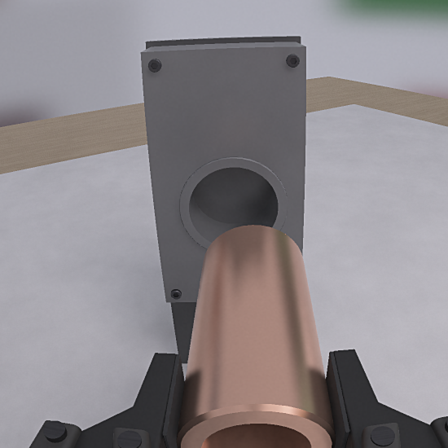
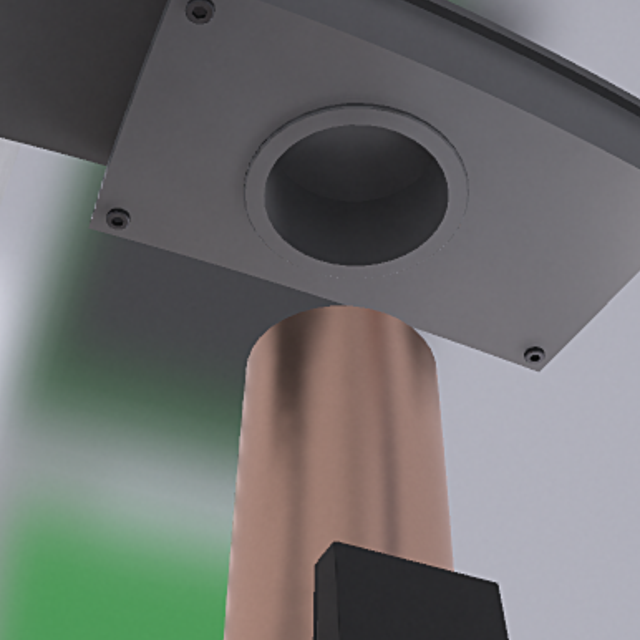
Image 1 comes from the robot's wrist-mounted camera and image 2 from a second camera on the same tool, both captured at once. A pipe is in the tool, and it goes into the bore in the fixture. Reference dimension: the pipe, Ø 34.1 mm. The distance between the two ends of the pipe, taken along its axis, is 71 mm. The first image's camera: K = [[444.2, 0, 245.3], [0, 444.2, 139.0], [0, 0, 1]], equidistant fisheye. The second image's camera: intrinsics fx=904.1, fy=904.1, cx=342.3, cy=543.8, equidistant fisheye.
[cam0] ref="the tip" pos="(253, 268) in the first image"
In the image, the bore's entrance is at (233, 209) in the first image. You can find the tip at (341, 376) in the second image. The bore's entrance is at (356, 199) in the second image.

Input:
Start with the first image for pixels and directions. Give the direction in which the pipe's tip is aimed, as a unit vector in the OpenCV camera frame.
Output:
[0.00, -0.32, 0.95]

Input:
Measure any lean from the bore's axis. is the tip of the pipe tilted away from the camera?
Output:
no

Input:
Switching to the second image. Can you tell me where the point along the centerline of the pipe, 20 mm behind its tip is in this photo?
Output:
(341, 464)

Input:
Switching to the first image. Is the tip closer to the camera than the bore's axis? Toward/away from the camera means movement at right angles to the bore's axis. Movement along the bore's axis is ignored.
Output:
No

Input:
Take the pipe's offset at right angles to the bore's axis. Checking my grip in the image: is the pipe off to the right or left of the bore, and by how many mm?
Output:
Right, 5.3 mm

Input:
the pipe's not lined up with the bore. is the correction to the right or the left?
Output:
to the left

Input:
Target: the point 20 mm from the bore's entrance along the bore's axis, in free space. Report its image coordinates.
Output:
(235, 231)

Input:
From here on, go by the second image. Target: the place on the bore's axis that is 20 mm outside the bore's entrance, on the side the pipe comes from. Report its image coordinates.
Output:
(357, 263)

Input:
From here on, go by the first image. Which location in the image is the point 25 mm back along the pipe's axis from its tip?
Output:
(254, 316)

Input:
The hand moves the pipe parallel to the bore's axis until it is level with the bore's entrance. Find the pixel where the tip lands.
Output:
(246, 210)

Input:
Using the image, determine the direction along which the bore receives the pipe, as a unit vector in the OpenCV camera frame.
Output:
[-0.05, -0.29, 0.96]

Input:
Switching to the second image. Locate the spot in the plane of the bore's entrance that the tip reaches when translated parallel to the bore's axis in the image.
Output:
(340, 215)

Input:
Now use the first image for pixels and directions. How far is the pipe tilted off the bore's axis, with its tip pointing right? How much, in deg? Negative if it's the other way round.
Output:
+3
